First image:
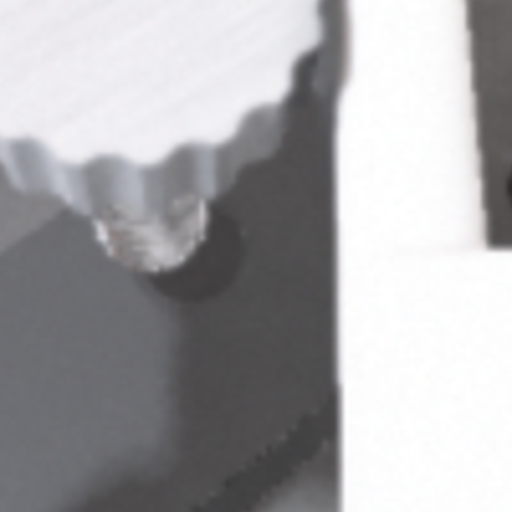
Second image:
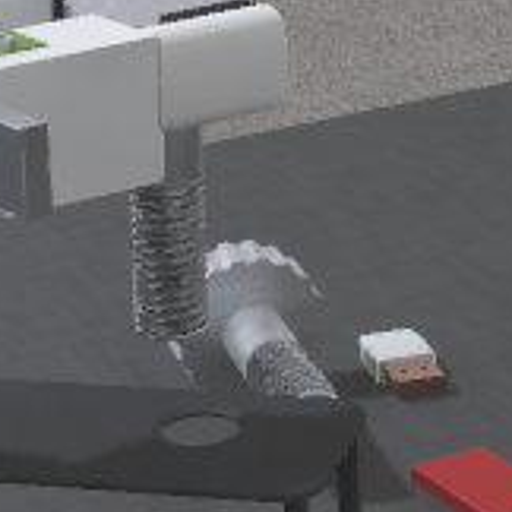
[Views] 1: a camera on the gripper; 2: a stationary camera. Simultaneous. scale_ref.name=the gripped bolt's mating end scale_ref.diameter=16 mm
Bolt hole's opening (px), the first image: (192, 249)

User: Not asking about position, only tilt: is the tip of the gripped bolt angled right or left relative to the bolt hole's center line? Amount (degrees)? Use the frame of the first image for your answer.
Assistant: Left, 4°

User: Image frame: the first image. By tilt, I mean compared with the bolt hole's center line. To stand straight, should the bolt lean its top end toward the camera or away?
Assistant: away

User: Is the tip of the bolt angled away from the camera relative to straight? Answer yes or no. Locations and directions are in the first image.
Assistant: yes
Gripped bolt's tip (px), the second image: (172, 326)
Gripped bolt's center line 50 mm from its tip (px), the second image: (163, 105)
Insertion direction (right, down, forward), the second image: [0.11, 0.94, 0.31]
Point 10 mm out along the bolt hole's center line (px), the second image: (196, 381)
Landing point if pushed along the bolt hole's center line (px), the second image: (179, 422)
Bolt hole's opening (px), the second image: (200, 425)
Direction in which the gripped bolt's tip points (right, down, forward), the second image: [0.07, 0.92, 0.38]
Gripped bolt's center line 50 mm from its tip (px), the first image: (137, 75)
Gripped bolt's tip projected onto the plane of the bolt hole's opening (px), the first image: (167, 264)
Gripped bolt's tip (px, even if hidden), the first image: (151, 220)
